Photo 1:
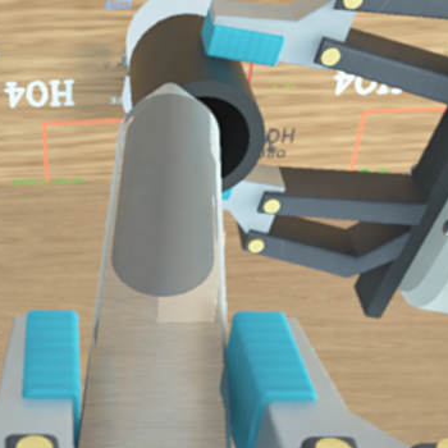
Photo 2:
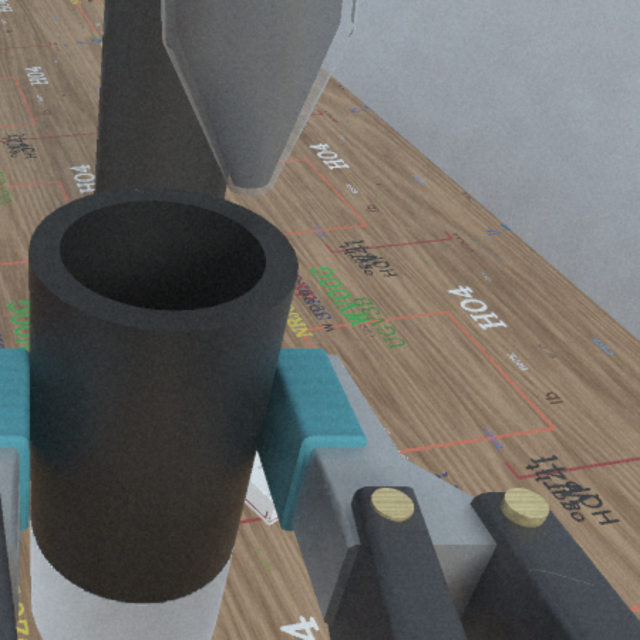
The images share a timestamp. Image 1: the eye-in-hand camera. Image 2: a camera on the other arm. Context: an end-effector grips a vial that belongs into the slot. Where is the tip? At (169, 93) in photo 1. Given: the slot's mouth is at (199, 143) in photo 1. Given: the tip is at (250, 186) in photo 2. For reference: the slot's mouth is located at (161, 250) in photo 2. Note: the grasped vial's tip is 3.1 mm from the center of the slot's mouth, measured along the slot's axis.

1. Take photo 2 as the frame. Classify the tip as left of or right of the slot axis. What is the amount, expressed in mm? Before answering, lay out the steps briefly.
Tip at (250, 186), slot at (161, 250)
Gap along the axis ≈ 3.1 mm
Pushed straight in, it lands at (247, 206)
Its miss has a component of 78.0 px right
Scale that way ≈ 7.47 px/mm
Offset = 78.0 / 7.47 = 10.4 mm
Final answer: 10.4 mm right
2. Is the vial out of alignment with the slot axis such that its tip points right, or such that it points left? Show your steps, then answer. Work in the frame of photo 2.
Tip at (250, 186)
20 mm back along its center line: (255, 39)
If it were straight, that would be at (276, 41)
The difference has a component of 20.5 px left
At about 8.2 px/mm, that's 20.5 / 8.2 = 2.5 mm
Its tail end leans asin(2.5 / 20) = 7° that way, so its tip points right
Final answer: Right
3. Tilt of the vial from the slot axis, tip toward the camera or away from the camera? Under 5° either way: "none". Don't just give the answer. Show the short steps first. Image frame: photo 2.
Tip at (250, 186)
20 mm back along its center line: (255, 39)
If it were straight, that would be at (276, 41)
The difference has a component of 2.3 px away from the camera
At about 2.6 px/mm, that's 2.3 / 2.6 = 0.9 mm
Its tail end leans asin(0.9 / 20) = 3° that way, so its tip points toward the camera
Final answer: none
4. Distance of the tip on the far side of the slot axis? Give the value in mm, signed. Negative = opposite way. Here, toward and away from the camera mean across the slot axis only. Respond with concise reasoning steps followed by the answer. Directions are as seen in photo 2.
Photo 2: tip at (250, 186), slot at (161, 250)
Photo 1: tip at (169, 93), slot at (199, 143)
Let g be the gap along the axis, d the offset away from photo 2's camera, and s the offset to the right in photo 2
s ≈ 10.4 mm
In photo 2 it looks 9.9 mm out along the axis: 0.85 g + 0.52 d - 0.03 s = 9.9
In photo 1 it looks -13.9 mm out along the axis: 0.47 g - 0.57 d - 0.68 s = -13.9
Solving: g = 3.1 mm, d = 14.5 mm
Final answer: +14.5
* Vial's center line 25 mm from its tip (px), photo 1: (167, 148)
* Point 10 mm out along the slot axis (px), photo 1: (203, 160)
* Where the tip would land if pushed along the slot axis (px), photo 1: (168, 88)
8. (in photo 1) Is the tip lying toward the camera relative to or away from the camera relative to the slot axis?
Toward
